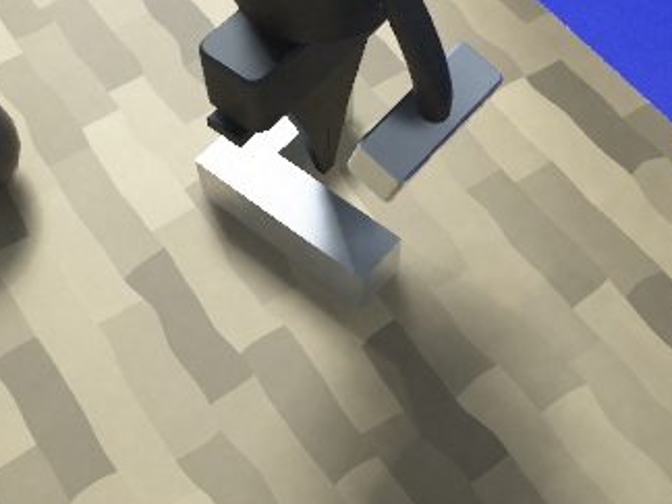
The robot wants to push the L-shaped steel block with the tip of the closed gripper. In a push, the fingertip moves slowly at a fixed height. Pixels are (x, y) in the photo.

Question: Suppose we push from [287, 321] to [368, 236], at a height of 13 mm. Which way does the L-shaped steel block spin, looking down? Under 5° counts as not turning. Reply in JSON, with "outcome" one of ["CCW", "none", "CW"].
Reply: {"outcome": "CCW"}
